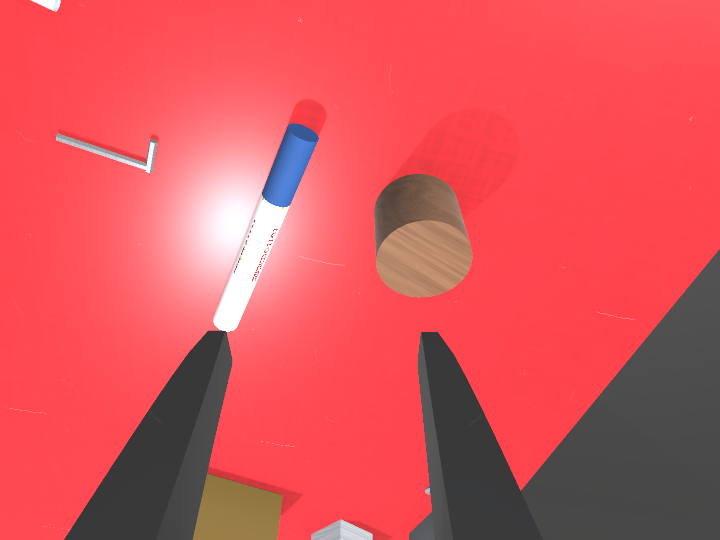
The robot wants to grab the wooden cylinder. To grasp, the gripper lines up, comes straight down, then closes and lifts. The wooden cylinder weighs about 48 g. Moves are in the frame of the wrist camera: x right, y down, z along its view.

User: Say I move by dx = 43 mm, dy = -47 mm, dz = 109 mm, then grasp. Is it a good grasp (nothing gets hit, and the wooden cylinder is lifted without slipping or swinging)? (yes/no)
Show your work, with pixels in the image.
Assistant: Open fingertips: [361, 228] and [475, 229]
Their height above the table: 17 mm
Way in: clear.
The fingers overlap it by 29 mm from their tips.
Width at the pads: 46 mm
Once gripped, the pads press on it head-on.
Weight: about 48 g
Center of mass: [419, 234], 1 mm horizontally from the middle of where it's gripped
The pads can hold that.
Answer: yes

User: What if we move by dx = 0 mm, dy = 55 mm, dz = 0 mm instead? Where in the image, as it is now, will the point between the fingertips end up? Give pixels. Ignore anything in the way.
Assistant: [324, 518]

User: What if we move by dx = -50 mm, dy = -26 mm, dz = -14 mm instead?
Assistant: [151, 265]

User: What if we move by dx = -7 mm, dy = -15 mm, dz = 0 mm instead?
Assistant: [301, 300]

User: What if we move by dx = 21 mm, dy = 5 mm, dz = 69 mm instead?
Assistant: [381, 335]

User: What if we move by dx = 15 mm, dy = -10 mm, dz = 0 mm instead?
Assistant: [370, 314]

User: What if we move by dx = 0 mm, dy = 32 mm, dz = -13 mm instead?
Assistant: [321, 461]

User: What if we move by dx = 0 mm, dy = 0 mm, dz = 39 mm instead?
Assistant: [331, 331]

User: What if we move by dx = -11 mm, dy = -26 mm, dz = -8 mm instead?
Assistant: [287, 265]
